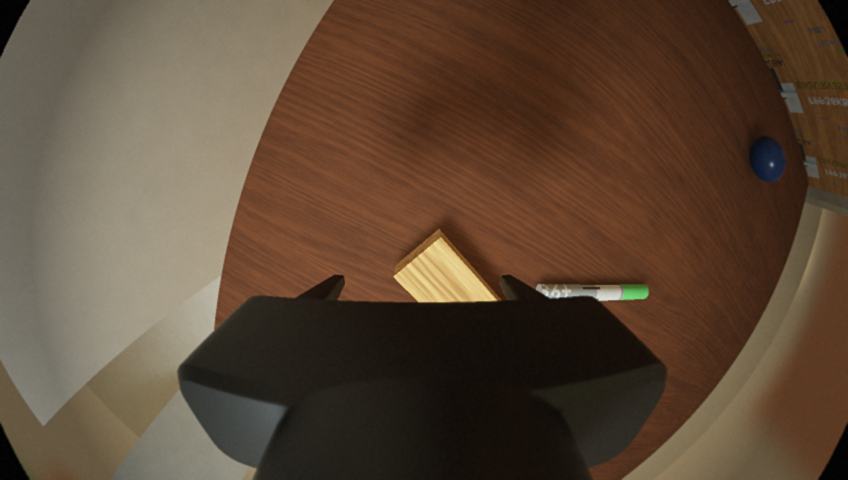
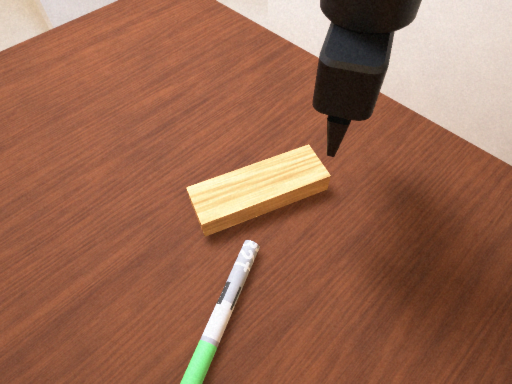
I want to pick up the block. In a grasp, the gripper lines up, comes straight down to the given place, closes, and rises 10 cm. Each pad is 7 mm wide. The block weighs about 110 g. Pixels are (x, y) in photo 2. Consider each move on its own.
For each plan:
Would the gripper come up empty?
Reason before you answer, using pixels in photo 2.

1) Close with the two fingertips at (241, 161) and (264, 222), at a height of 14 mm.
Way in: clear.
The fingers overlap it by 12 mm from their tips.
Width at the pads: 49 mm
Once gripped, the pads press on it about 5° from head-on.
Weight: about 110 g
Center of mass: (259, 188), 8 mm horizontally from the middle of where it's gripped
The pads can hold that.
Answer: No

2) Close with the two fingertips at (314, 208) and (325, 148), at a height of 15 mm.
Way in: clear.
The fingers overlap it by 10 mm from their tips.
They meet a corner or a slope.
That's too steep for friction to hold.
Answer: Yes

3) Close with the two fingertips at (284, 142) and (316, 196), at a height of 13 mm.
Way in: clear.
The fingers overlap it by 12 mm from their tips.
Width at the pads: 49 mm
Once gripped, the pads press on it about 5° from head-on.
Weight: about 110 g
Center of mass: (259, 188), 52 mm horizontally from the middle of where it's gripped
The pads can hold that.
Answer: No

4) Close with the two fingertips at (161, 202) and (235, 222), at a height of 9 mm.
Way in: a finger hits the block at (236, 211).
Answer: Yes

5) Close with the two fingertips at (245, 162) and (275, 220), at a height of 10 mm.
Way in: clear.
The fingers overlap it by 16 mm from their tips.
Width at the pads: 48 mm
Once gripped, the pads press on it head-on.
Weight: about 110 g
Center of mass: (259, 188), 1 mm horizontally from the middle of where it's gripped
The pads can hold that.
Answer: No

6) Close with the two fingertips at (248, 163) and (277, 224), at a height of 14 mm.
Way in: clear.
The fingers overlap it by 12 mm from their tips.
Width at the pads: 48 mm
Once gripped, the pads press on it head-on.
Weight: about 110 g
Center of mass: (259, 188), 1 mm horizontally from the middle of where it's gripped
The pads can hold that.
Answer: No
